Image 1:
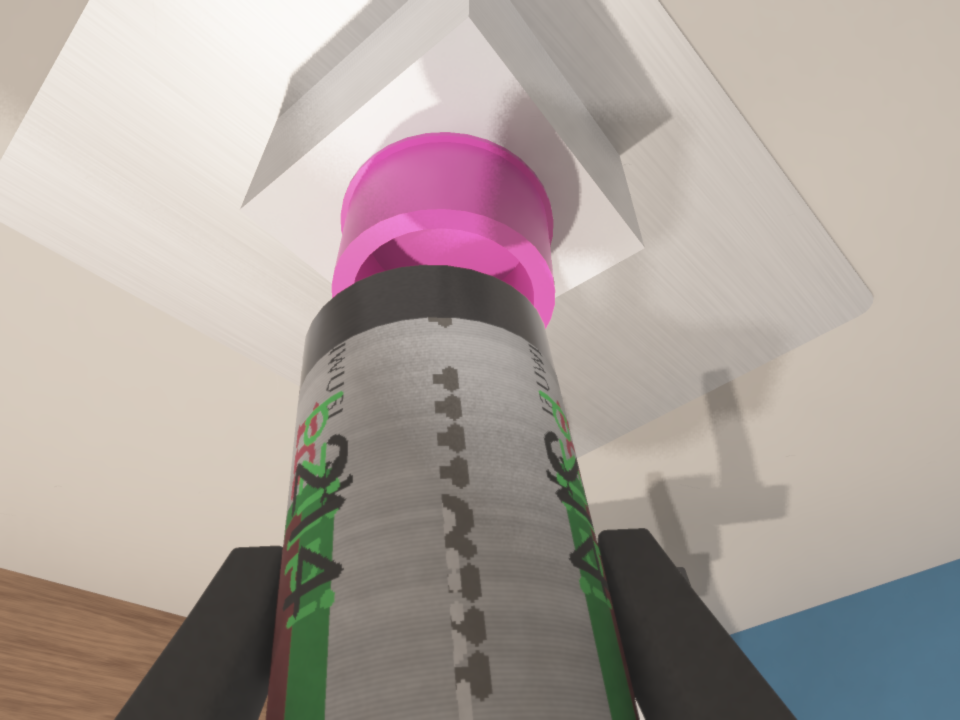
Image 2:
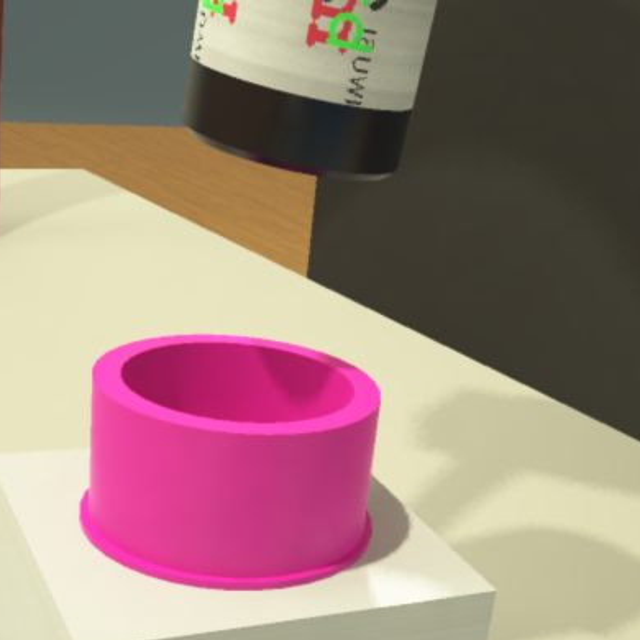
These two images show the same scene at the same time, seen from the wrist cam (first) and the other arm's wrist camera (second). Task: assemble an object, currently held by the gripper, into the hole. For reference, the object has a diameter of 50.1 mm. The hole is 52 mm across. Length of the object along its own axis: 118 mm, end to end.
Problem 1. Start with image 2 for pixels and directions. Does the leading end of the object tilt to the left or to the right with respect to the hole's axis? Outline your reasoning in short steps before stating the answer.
Leading end at (290, 150)
20 mm back along its center line: (307, 60)
If it were straight, that would be at (298, 58)
The difference has a component of 8.8 px to the right
At about 4.53 px/mm, that's 8.8 / 4.53 = 1.9 mm
Its tail end leans asin(1.9 / 20) = 5° that way, so its leading end points to the left
=> left
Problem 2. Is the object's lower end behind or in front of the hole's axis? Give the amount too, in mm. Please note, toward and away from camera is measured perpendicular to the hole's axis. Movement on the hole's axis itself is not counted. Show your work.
Image 2: leading end at (290, 150), hole at (239, 379)
Image 1: leading end at (427, 352), hole at (443, 302)
Let g be the gap along the axis, d the offset away from image 2's camera, and s the offset to the right in image 2
s ≈ 7.0 mm
In image 2 it looks 53.1 mm out along the axis: 0.94 g + 0.33 d = 53.1
In image 1 it looks 10.5 mm out along the axis: 0.68 g - 0.69 d - 0.25 s = 10.5
Solving: g = 46.6 mm, d = 28.2 mm
=> behind, 28.2 mm
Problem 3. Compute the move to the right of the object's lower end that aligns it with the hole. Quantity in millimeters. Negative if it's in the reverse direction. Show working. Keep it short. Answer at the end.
Leading end at (290, 150), hole at (239, 379)
Gap along the axis ≈ 46.5 mm
Pushed straight in, it lands at (272, 344)
Its miss has a component of 30.1 px to the right
Scale that way ≈ 4.3 px/mm
Offset = 30.1 / 4.3 = 7.0 mm
=> -7.0
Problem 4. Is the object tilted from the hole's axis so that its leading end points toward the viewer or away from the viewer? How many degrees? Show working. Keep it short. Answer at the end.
If it were straight, the object would be seen about 81° from end-on
It's seen about 80° from end-on
Its tail end leans 81 - 80 = 1° toward the viewer, so its leading end points away from the viewer
=> away, 1 degree
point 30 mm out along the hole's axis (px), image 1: (440, 381)
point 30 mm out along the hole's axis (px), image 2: (249, 246)
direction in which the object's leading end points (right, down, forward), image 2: [-0.23, 0.88, 0.42]
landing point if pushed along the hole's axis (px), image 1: (436, 220)
